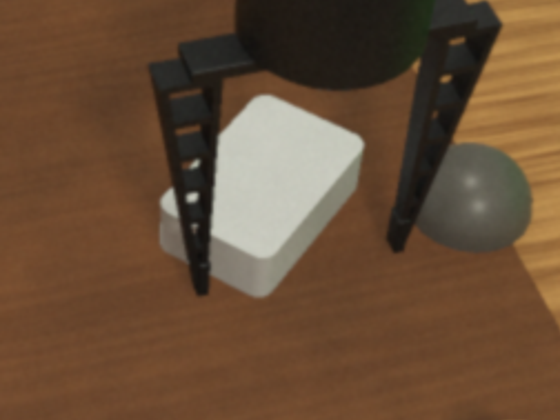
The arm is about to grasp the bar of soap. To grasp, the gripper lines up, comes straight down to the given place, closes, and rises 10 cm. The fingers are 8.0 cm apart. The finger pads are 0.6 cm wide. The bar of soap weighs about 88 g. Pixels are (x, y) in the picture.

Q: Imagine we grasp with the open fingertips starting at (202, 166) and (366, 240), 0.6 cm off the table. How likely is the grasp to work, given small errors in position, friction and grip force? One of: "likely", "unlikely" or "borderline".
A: likely
